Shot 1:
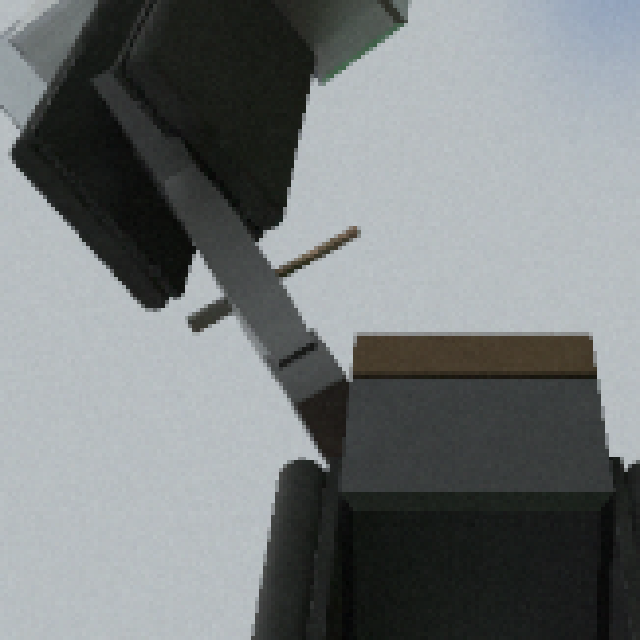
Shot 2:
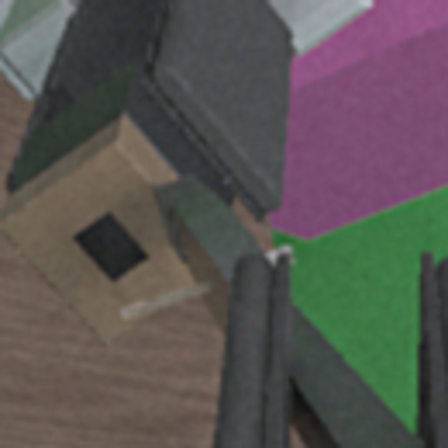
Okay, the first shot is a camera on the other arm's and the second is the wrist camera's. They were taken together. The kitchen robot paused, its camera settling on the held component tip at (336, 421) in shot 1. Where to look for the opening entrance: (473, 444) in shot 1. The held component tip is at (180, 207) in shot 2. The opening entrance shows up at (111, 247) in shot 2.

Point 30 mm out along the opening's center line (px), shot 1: (470, 280)
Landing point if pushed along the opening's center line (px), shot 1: (334, 440)
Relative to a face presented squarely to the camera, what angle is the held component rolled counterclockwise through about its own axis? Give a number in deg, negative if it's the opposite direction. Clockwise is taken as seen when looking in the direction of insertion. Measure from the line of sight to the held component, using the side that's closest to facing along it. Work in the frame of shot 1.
4
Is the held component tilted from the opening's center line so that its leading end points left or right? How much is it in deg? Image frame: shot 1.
20° right
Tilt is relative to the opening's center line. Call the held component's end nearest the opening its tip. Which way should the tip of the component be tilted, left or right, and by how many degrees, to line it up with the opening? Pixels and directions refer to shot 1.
Left, 20 degrees
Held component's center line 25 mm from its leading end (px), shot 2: (230, 275)
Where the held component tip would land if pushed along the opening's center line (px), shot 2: (182, 193)
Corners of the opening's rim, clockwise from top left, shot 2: (70, 237), (109, 210), (150, 257), (112, 283)
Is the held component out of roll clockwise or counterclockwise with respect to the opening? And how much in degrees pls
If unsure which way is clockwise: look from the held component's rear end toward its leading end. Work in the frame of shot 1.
24° clockwise
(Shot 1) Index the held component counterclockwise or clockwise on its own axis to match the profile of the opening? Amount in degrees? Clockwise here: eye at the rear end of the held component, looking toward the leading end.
24° counterclockwise
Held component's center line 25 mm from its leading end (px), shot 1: (252, 291)
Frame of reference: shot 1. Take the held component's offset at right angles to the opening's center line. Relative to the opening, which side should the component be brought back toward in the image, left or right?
Right
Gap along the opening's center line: 3.0 mm
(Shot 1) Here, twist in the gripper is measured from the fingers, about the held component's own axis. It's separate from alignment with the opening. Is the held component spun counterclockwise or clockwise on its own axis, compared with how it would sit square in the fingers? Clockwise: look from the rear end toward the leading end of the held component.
Counterclockwise
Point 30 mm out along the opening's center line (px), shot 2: (72, 405)
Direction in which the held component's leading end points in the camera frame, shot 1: [0.33, 0.36, -0.87]
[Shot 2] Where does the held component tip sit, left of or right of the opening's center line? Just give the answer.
Right
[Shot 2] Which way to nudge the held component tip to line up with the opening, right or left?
Left
